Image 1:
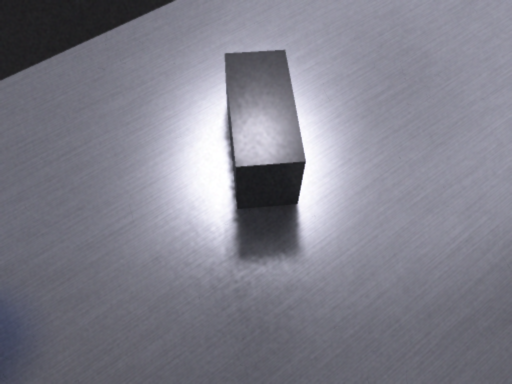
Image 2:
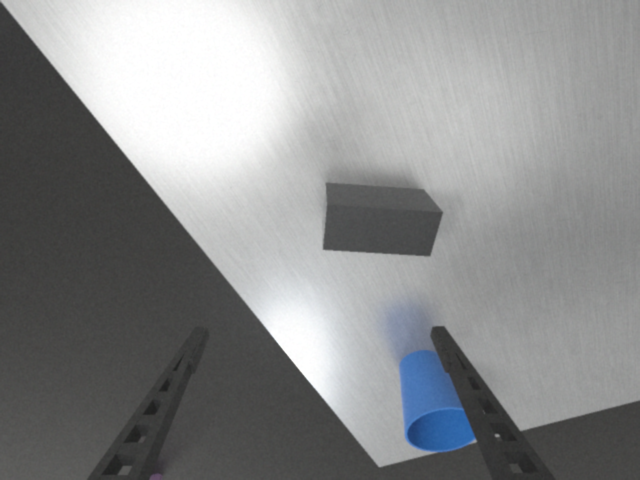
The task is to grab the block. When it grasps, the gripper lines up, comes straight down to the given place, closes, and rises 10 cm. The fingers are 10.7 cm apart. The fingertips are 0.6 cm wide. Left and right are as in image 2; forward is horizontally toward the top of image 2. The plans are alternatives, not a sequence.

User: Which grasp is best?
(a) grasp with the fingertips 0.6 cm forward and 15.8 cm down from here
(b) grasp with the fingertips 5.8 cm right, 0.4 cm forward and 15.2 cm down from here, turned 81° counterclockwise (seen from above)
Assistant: (b)

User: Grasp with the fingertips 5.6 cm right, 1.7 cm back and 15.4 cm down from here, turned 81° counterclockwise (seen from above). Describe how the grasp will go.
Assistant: It's held firmly, and lifts cleanly.

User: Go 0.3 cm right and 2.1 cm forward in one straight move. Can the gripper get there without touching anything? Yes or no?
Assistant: Yes

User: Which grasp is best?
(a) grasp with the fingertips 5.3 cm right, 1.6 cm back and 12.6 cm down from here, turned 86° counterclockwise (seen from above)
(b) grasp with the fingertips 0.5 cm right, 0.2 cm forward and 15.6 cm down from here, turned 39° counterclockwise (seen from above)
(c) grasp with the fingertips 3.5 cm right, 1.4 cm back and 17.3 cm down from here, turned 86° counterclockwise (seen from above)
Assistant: (c)

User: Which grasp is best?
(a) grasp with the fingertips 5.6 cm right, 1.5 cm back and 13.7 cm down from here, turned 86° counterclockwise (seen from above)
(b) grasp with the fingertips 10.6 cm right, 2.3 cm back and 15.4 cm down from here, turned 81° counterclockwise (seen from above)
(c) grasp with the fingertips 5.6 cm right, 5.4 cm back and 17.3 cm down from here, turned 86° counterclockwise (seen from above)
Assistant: (a)

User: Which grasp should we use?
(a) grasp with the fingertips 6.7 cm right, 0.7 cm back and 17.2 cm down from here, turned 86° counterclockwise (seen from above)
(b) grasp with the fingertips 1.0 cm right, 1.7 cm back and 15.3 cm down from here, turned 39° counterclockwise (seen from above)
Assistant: (a)

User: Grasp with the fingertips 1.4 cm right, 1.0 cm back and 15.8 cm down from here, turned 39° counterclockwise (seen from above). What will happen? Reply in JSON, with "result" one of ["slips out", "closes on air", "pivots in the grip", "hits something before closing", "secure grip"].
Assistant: {"result": "slips out"}

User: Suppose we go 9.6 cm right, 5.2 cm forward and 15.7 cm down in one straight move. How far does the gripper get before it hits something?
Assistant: All the way

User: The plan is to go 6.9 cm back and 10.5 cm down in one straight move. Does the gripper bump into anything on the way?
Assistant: No.
